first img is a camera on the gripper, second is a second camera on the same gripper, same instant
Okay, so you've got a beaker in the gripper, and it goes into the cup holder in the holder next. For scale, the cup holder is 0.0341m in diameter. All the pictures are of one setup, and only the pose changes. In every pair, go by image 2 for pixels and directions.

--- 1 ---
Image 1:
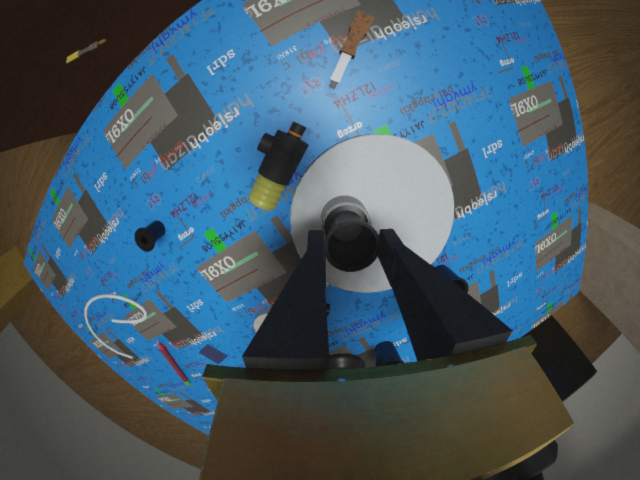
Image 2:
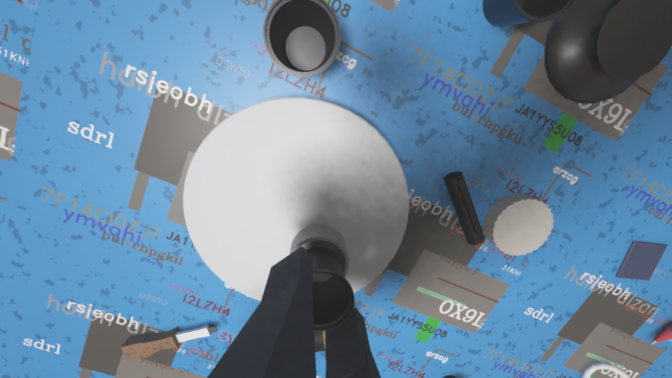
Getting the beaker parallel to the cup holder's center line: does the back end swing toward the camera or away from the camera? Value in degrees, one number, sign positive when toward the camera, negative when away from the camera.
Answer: 0
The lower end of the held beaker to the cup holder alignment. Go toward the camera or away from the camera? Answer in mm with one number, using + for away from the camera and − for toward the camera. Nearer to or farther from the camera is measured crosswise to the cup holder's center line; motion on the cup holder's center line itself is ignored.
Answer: 0.0
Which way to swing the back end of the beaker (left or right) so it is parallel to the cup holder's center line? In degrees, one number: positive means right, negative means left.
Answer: 0
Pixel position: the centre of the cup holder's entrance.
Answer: (318, 264)
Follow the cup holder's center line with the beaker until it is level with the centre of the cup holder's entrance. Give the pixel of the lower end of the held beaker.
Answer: (318, 264)
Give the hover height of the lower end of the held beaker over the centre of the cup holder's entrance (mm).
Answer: 0.1 mm

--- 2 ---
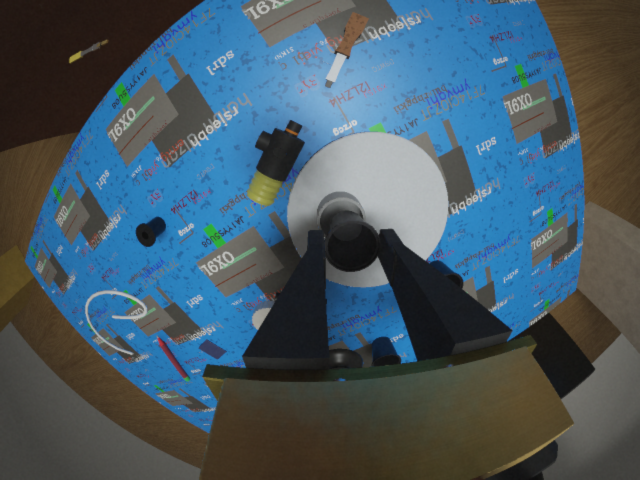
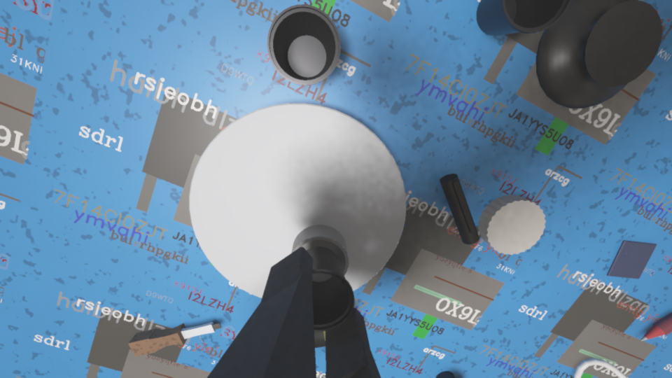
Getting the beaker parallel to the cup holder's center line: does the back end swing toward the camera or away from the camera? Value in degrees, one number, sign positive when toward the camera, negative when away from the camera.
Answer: 0
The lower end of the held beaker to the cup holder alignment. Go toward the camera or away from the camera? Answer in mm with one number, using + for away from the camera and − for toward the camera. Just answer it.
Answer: 3.4
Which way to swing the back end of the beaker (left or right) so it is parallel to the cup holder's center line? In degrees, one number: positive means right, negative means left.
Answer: 0
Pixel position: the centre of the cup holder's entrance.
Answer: (319, 263)
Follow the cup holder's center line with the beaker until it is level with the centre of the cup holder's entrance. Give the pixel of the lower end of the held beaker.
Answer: (318, 258)
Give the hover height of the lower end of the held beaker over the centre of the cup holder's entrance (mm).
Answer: 7.0 mm
